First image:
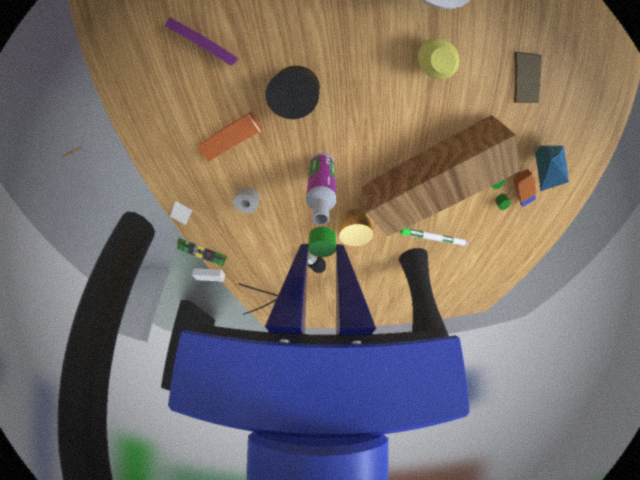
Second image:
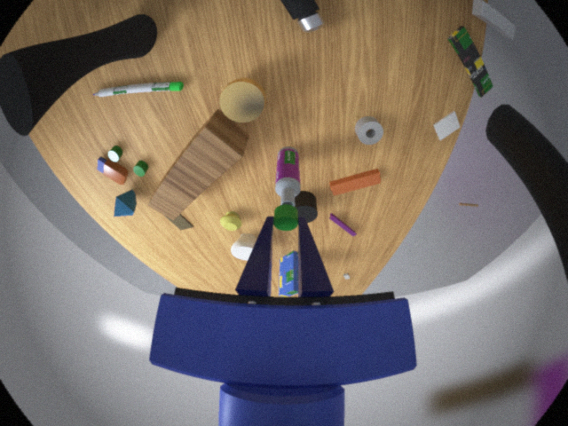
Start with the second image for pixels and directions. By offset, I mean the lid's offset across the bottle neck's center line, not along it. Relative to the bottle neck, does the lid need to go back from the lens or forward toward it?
Back from the lens, 5 mm.
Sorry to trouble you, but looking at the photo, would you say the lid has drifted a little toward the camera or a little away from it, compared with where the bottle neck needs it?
toward
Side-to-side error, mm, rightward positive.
-1 mm
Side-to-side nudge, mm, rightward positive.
1 mm
